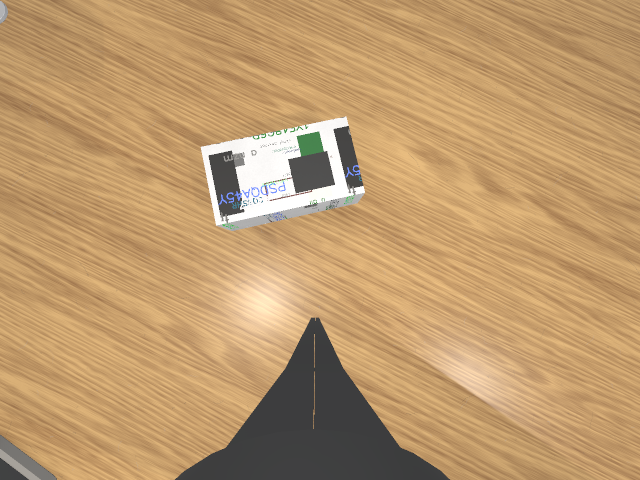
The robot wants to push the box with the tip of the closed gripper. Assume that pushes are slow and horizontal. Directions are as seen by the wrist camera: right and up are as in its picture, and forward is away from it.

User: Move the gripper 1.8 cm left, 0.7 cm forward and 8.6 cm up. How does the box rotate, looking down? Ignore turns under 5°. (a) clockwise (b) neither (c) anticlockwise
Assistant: b

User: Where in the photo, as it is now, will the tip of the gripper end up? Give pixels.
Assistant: (285, 179)

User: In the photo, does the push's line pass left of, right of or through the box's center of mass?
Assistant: Through it

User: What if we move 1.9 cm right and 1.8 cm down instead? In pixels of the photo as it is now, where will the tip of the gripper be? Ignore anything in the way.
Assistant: (347, 352)

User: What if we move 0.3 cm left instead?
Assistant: (309, 322)

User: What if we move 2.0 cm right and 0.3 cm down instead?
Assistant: (349, 328)
